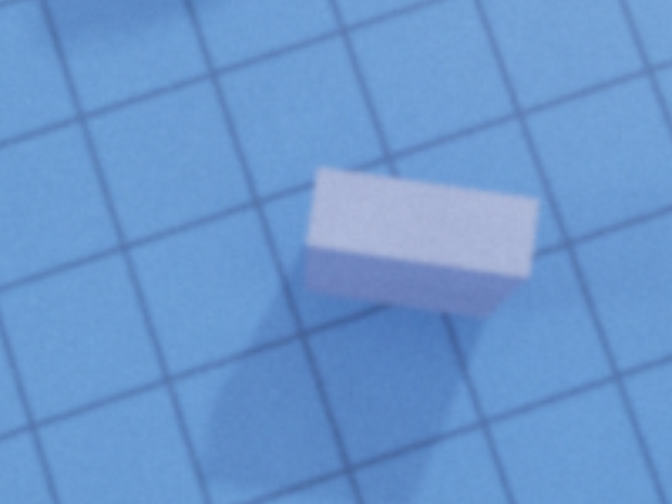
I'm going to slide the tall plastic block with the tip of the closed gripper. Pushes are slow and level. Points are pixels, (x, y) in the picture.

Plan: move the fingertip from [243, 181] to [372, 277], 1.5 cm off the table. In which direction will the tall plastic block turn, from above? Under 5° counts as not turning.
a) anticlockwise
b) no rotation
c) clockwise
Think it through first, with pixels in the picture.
In the picture, it goes mostly right.
The center of mass is at [410, 250]. Projected to the push's height, it's at [403, 266].
The push's line passes below the center of mass.
Pushing right, below the center of mass, turns it counterclockwise.
Answer: a
